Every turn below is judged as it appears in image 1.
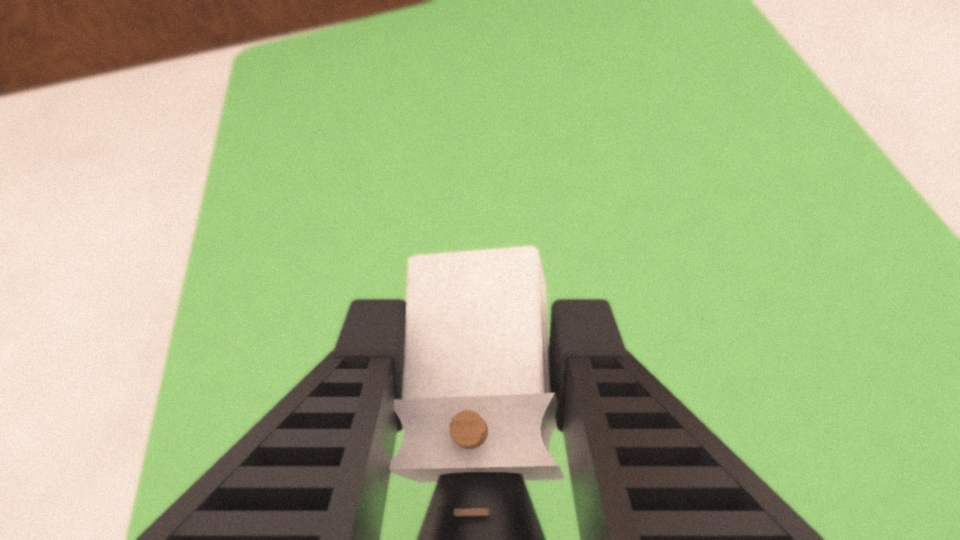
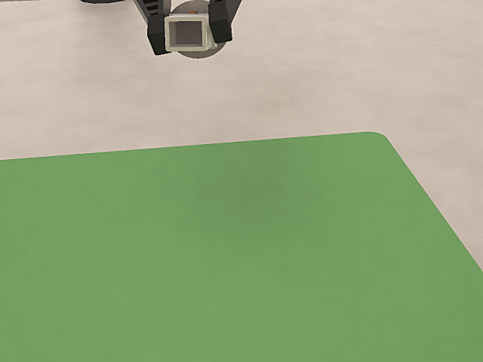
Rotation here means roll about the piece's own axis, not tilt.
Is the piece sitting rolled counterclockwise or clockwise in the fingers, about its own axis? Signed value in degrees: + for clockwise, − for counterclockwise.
-10

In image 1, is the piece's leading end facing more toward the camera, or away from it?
Away

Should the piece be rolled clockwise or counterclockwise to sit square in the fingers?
Clockwise
